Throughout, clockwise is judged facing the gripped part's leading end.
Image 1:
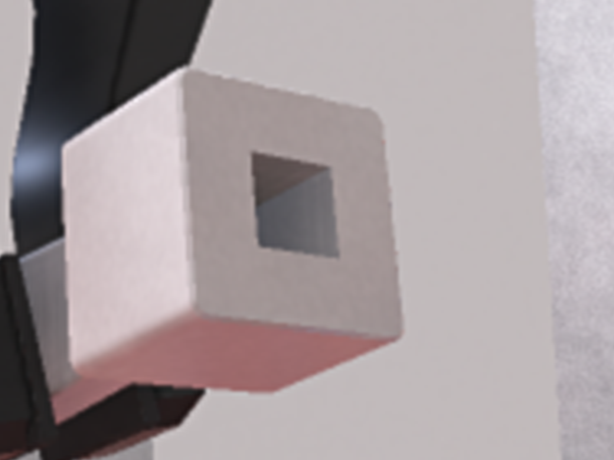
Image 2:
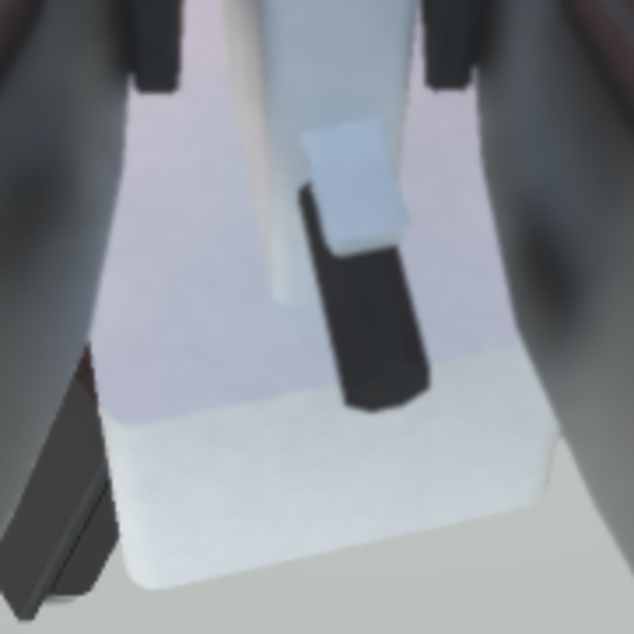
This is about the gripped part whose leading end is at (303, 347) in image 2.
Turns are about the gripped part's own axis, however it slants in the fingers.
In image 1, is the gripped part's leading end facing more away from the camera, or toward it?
Toward
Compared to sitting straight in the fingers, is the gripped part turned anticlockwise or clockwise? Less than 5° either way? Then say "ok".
Clockwise
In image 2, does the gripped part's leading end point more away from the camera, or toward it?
Away
